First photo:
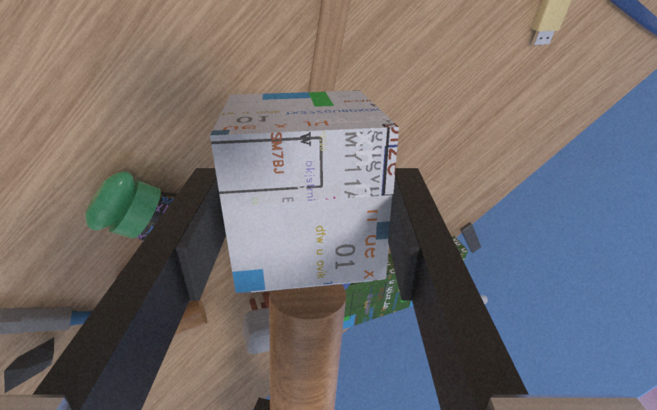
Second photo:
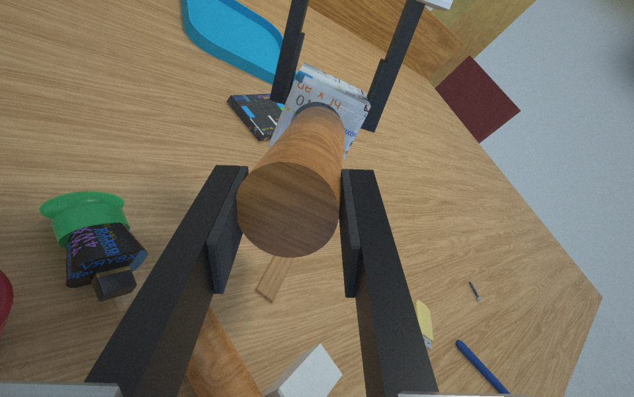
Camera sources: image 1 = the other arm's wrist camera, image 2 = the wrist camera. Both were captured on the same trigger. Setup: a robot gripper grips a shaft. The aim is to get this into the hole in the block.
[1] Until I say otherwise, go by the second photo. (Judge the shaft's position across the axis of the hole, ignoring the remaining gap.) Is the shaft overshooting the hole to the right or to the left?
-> right
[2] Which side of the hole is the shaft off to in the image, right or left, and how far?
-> Right, 1 mm
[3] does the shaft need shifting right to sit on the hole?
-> no
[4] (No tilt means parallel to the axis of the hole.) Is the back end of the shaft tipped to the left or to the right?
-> left
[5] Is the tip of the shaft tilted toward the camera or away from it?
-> away
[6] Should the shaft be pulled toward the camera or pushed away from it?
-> pushed
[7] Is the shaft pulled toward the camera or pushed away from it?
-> pulled
